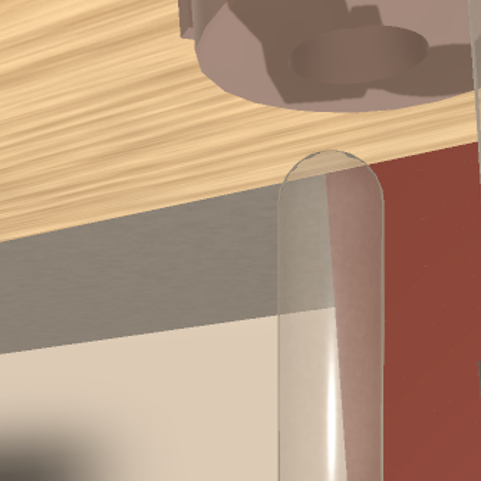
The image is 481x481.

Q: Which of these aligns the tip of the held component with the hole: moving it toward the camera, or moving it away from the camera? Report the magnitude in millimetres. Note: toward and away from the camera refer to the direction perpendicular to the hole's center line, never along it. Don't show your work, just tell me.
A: Toward, 1.6 mm

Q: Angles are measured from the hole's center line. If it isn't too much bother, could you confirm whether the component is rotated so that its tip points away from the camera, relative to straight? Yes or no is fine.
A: No

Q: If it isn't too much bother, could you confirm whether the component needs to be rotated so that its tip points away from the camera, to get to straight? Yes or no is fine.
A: Yes

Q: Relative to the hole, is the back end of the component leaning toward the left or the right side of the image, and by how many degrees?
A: Toward the left side, 4 degrees

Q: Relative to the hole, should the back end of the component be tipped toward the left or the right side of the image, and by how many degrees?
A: Toward the right side, 4 degrees

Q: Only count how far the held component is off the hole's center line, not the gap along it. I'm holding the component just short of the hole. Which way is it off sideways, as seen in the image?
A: Left.

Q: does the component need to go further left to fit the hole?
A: no

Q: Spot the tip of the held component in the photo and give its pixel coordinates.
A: (330, 152)

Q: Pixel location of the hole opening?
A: (358, 56)

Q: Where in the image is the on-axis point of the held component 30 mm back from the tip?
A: (330, 418)

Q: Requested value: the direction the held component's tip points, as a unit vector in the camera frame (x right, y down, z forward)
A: [0.00, -1.00, -0.05]

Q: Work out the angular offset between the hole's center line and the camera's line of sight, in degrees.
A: 68 deg

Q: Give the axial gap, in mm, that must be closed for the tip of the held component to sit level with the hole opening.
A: 9.8 mm

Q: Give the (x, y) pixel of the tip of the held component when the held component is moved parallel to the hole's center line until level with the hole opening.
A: (324, 65)

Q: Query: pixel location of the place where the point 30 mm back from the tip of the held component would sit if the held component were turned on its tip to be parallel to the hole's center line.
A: (349, 417)

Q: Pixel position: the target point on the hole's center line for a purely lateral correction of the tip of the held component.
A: (364, 145)
